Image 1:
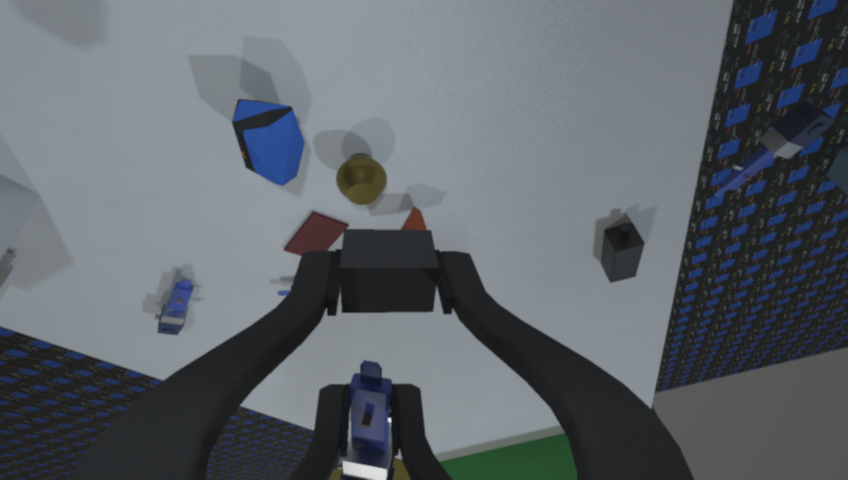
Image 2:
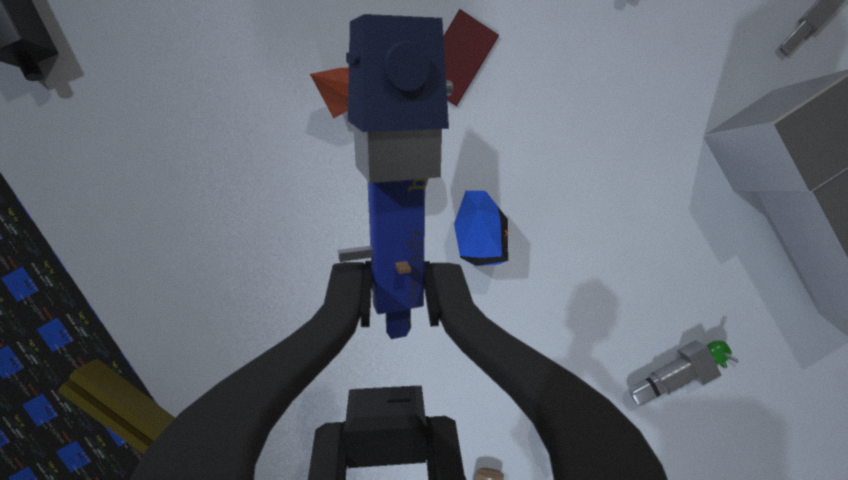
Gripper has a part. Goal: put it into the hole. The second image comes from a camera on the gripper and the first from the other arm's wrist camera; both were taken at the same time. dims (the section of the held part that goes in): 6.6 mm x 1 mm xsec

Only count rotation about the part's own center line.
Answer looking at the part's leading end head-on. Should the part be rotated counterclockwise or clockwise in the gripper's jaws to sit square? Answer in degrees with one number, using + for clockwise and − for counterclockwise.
-14
